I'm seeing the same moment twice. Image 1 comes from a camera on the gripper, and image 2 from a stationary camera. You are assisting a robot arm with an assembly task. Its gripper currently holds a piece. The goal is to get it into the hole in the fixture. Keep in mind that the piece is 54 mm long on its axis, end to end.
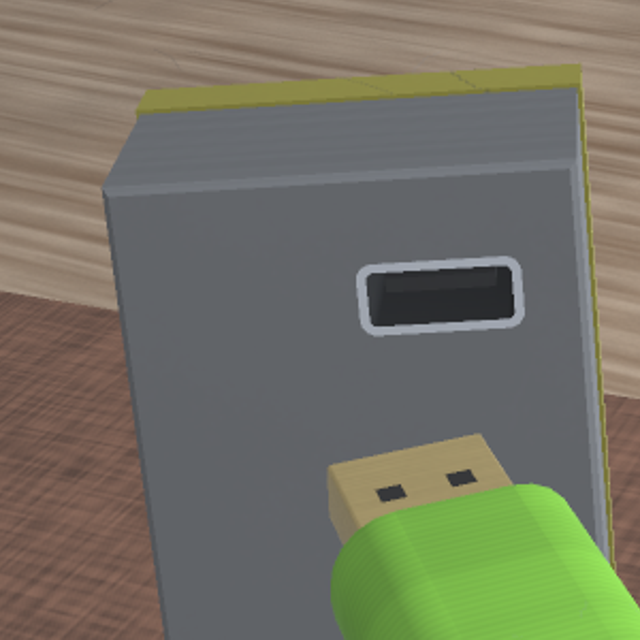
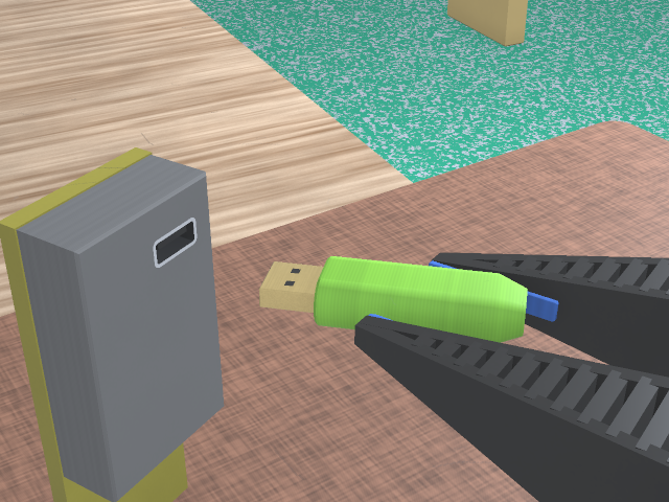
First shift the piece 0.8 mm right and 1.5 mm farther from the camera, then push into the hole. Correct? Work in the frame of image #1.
Not yet. That move goes the wrong way. Tilt the piece's back end 20° left and 5° farther from the camera, pivoting on its tip. Turn it 3° counterclockwise, as seen from its back end. Move the piece 0.8 mm right and 1.5 mm closer to the camera. Then push it straight in.
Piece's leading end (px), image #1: (405, 474)
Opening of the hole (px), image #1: (440, 296)
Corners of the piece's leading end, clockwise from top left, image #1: (326, 464), (480, 431), (481, 484), (328, 518)
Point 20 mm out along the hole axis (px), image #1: (423, 418)
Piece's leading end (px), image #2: (266, 283)
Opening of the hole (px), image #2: (175, 242)
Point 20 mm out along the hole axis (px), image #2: (248, 268)
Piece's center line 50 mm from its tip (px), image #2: (507, 310)
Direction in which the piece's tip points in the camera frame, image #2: [-0.98, -0.10, 0.18]
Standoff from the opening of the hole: 25.6 mm
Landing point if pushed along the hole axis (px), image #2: (172, 249)
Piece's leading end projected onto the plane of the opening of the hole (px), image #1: (429, 310)
